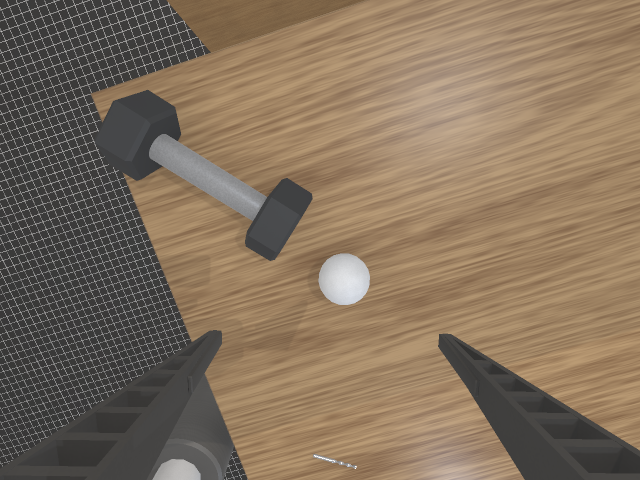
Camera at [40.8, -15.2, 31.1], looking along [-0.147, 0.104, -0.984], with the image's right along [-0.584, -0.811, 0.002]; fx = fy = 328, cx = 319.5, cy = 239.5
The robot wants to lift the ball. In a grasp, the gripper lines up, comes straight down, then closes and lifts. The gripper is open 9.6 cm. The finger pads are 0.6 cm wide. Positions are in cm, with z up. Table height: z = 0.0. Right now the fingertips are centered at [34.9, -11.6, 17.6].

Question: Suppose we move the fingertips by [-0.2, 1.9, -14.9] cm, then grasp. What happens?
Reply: A finger hits the ball on the way in.

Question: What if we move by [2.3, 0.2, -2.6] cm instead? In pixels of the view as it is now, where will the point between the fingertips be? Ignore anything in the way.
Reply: [299, 282]

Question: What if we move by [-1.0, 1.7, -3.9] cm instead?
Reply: [314, 335]
